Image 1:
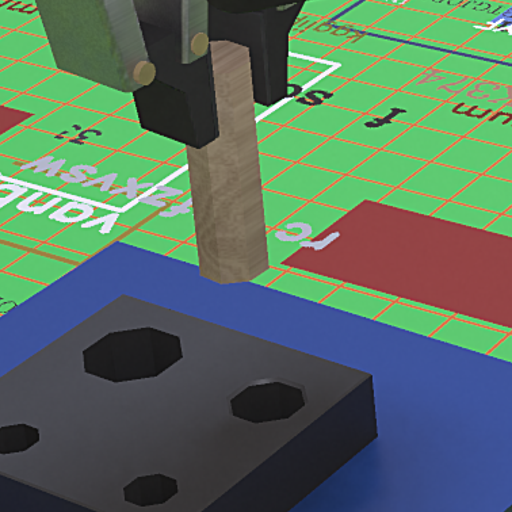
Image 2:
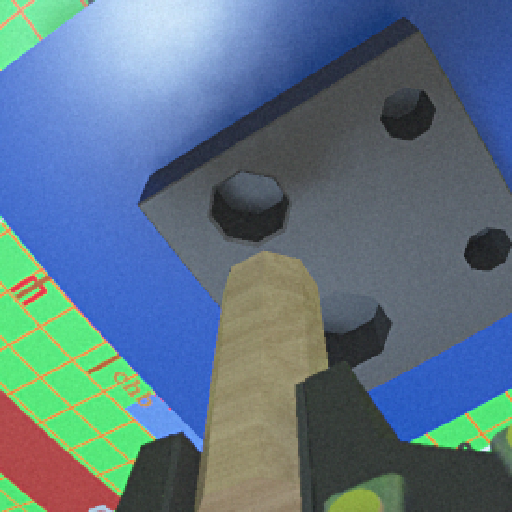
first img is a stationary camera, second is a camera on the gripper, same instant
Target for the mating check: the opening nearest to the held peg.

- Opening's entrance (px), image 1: (267, 399)
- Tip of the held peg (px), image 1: (234, 264)
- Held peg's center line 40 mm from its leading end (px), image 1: (217, 99)
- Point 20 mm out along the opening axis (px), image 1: (258, 323)
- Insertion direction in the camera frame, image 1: [0.05, 0.87, 0.48]
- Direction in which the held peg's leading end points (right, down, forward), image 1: [0.03, 0.86, 0.52]
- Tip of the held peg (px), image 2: (270, 293)
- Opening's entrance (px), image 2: (249, 209)
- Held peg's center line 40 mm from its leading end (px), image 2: (268, 464)
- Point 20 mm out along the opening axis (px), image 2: (246, 255)
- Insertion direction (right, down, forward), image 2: [-0.02, -0.26, 0.96]
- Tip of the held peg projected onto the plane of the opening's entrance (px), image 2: (270, 198)
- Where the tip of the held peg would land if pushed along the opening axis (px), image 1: (251, 410)
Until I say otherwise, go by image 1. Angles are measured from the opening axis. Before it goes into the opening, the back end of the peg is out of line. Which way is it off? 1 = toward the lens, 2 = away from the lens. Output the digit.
1
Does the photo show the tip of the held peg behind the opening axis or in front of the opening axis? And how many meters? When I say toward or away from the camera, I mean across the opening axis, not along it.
In front, 0.004 m
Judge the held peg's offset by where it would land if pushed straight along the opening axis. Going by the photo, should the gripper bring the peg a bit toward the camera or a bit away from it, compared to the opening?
A bit away from the camera, 4 mm.
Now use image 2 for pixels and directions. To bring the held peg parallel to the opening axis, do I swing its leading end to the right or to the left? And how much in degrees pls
0°
